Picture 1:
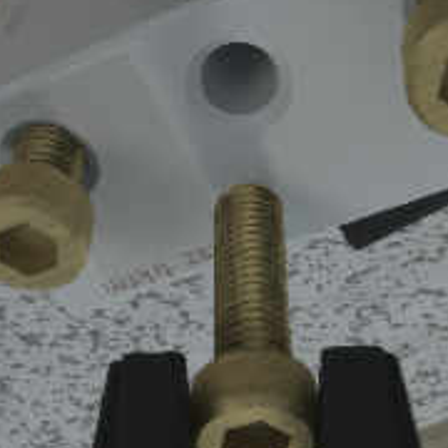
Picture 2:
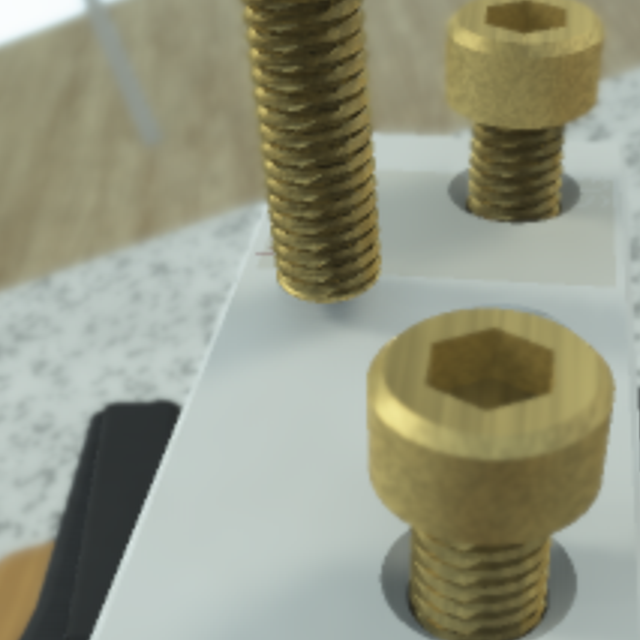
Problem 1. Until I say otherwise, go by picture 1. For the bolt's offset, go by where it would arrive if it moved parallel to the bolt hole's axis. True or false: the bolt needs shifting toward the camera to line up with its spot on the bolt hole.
True
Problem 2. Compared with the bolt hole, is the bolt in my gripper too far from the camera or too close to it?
It's too far from the camera.
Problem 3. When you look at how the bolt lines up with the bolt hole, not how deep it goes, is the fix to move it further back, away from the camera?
No
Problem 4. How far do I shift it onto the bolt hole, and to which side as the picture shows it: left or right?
2 mm to the left
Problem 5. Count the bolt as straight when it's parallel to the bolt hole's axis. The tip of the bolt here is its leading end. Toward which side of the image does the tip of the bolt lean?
Left
